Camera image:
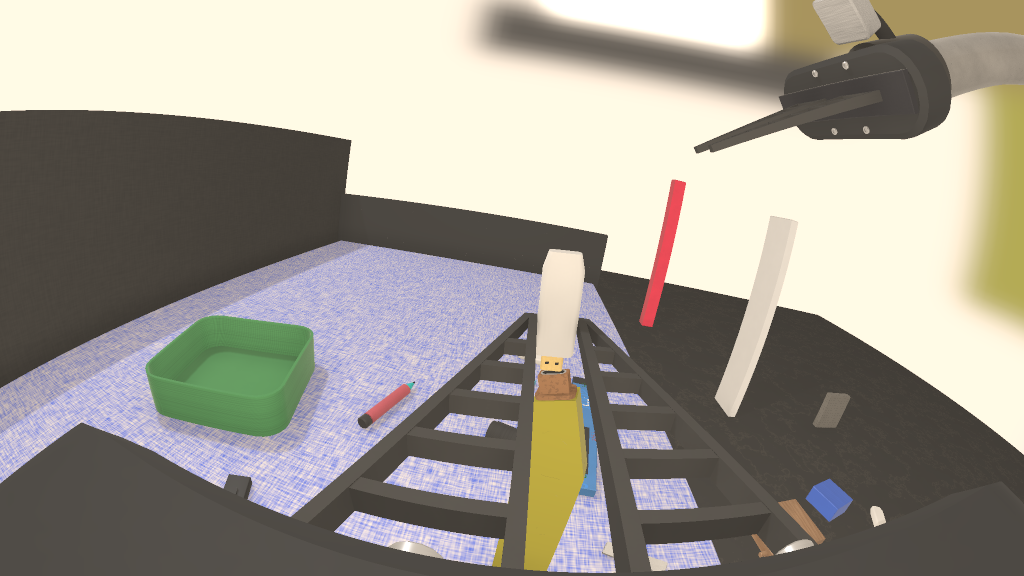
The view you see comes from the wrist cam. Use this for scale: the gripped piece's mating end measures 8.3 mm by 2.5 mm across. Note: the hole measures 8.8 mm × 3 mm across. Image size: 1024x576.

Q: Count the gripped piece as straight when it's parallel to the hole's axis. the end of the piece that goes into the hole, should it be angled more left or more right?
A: right
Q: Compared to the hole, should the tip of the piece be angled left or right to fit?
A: Right.
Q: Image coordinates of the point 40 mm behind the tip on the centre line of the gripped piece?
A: [564, 264]
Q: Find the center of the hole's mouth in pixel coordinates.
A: [553, 372]
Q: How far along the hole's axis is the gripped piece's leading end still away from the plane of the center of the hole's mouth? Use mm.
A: 3.4 mm
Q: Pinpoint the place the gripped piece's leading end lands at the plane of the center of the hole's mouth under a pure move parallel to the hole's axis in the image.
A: [551, 377]
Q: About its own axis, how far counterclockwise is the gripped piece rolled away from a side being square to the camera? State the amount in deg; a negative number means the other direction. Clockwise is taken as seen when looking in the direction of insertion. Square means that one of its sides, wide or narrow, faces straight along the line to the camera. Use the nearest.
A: 4.6
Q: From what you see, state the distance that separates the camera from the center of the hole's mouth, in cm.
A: 15.2 cm
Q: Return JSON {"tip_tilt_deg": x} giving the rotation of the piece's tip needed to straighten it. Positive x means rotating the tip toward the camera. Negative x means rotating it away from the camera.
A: {"tip_tilt_deg": 5.5}
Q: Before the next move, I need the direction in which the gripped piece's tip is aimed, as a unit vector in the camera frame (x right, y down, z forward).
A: [-0.08, 0.96, 0.28]
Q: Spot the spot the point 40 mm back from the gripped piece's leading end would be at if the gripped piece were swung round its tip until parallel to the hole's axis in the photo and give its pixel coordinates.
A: [535, 263]
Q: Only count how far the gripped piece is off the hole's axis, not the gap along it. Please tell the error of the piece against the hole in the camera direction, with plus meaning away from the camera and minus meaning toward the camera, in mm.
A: -5.2 mm
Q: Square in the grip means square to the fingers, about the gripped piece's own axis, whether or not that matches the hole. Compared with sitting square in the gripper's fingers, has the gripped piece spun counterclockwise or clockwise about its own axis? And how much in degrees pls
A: 0.0°
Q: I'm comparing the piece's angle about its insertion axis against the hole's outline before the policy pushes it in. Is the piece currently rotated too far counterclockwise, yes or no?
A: Yes.
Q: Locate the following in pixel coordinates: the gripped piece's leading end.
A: [550, 369]
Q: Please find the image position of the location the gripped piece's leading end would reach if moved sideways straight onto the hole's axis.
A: [552, 364]
